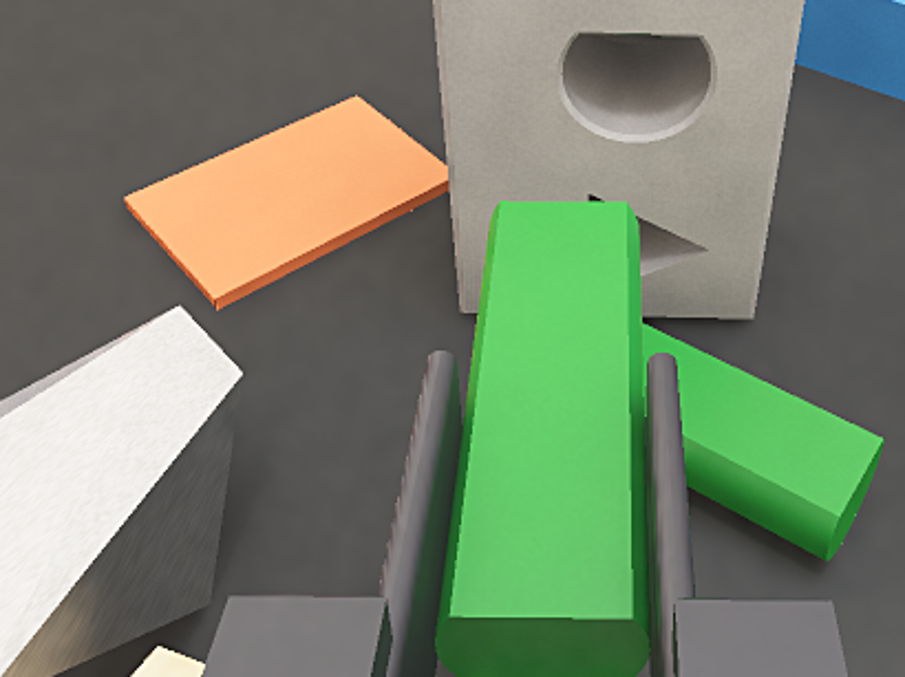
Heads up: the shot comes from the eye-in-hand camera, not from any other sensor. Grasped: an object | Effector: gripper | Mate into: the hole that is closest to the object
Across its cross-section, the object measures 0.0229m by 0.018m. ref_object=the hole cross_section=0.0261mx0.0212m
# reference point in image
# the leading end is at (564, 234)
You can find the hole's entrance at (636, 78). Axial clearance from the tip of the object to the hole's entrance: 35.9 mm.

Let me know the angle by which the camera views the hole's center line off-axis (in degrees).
34 degrees

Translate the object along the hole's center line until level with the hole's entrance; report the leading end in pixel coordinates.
(571, 99)

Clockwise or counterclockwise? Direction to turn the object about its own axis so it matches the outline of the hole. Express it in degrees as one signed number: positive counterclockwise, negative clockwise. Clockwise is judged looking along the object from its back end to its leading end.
-1

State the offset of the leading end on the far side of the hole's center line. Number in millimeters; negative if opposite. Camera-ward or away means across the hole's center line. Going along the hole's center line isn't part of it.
+4.6
